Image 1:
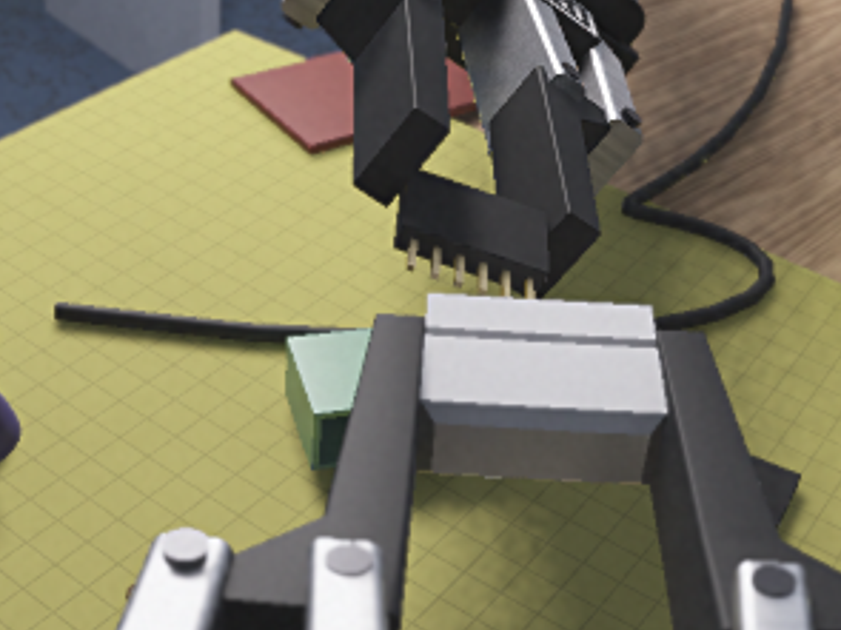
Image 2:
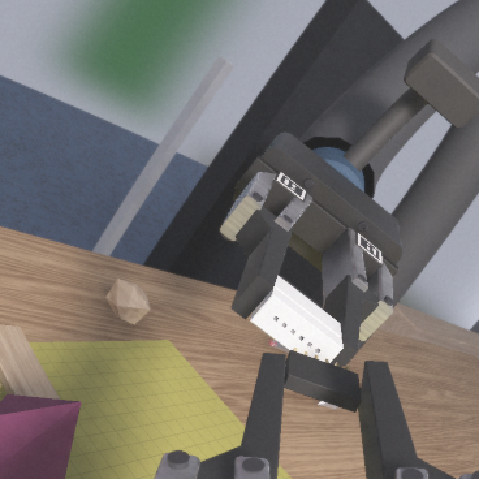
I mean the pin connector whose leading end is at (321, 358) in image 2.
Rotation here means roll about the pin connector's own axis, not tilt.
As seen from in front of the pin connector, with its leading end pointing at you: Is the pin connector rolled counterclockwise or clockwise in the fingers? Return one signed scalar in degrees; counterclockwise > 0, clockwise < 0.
16.3

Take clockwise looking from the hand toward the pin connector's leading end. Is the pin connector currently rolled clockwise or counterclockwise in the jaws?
clockwise

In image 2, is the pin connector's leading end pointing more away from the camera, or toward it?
away

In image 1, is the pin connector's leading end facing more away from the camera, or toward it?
toward
